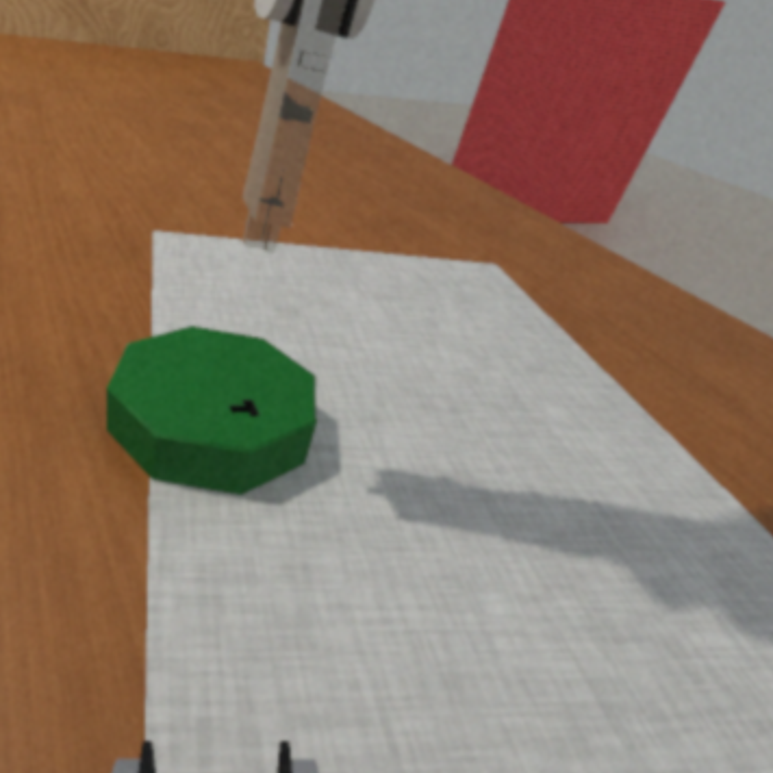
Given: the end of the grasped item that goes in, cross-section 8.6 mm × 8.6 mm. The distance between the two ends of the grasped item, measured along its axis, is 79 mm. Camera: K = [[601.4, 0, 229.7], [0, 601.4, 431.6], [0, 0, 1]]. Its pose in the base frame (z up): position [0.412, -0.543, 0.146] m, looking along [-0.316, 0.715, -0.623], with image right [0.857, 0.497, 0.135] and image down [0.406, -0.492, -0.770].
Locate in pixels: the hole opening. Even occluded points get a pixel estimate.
(243,408)

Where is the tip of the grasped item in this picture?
(257,246)

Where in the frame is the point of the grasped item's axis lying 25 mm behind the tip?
(278,155)

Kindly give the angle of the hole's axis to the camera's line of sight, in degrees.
54

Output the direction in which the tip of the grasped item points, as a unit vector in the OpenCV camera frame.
[-0.20, 0.79, 0.58]

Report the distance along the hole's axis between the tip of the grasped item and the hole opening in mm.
59.4 mm

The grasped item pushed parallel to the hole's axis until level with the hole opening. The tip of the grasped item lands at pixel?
(229,408)

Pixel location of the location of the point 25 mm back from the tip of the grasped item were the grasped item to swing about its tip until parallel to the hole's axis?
(272,155)

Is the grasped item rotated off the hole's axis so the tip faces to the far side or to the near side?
Near side

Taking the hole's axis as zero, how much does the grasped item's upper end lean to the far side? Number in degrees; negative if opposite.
+3

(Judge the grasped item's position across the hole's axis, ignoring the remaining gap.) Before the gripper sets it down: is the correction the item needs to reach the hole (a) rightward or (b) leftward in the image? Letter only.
a

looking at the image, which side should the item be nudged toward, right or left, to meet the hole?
right

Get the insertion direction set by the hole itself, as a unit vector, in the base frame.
[0.00, 0.00, -1.00]

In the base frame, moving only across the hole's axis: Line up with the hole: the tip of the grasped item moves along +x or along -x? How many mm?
3.8 mm +x

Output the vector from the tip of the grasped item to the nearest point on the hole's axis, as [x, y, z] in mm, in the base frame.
[3.8, 3.1, 0.0]

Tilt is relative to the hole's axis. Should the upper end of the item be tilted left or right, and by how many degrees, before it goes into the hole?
Left, 3 degrees

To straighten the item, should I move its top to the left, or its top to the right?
Top to the left

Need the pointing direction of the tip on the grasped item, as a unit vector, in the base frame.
[-0.03, -0.07, -1.00]

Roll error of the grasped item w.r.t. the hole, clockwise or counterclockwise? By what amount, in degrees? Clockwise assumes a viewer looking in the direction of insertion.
Hard to tell from this view: probably between 38 degrees clockwise and 4 degrees clockwise. I'd look again from closer, or from another side.
